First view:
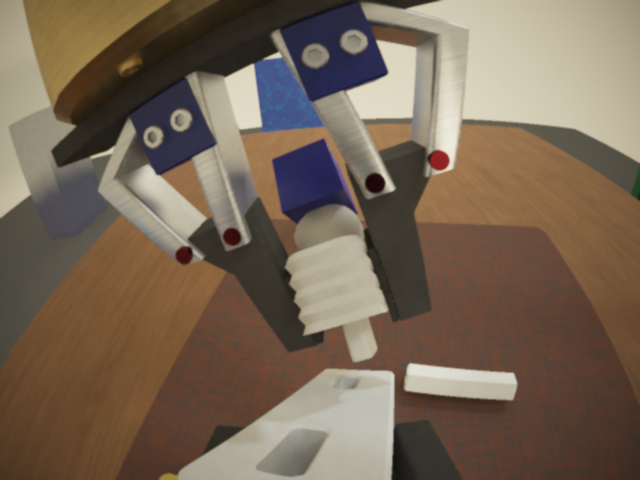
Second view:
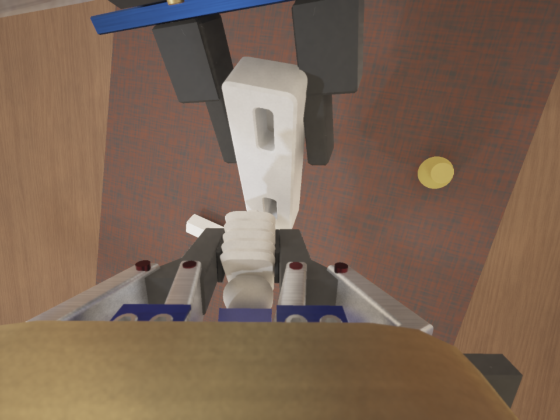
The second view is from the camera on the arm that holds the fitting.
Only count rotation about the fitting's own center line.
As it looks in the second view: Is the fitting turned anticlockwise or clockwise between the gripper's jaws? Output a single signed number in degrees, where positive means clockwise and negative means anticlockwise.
0

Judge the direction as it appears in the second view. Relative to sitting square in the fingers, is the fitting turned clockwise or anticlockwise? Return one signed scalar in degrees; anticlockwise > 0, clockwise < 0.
0
